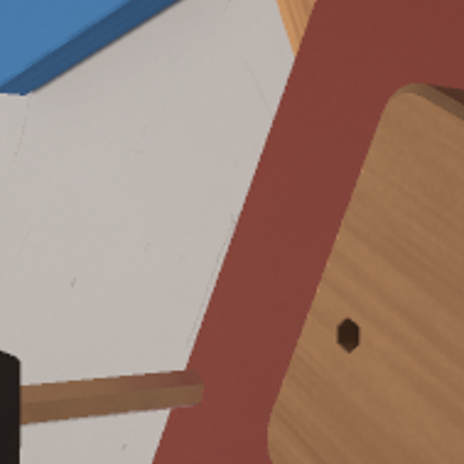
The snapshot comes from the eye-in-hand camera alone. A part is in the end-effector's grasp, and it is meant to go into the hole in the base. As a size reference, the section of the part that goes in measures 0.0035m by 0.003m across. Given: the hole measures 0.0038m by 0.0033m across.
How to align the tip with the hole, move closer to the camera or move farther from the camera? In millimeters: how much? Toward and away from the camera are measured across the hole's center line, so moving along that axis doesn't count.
5 mm farther

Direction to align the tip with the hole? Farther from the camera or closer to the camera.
Farther

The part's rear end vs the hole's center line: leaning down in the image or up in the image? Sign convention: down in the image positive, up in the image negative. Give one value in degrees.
0

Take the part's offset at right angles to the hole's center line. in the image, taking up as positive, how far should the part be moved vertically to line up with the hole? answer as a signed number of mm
+4 mm
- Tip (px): (194, 387)
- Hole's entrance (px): (348, 334)
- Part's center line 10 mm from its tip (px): (105, 397)
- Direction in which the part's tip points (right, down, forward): [0.76, 0.16, 0.63]
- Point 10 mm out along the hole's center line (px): (283, 339)
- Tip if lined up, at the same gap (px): (163, 349)
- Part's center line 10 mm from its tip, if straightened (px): (105, 397)
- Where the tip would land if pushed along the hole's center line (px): (382, 367)
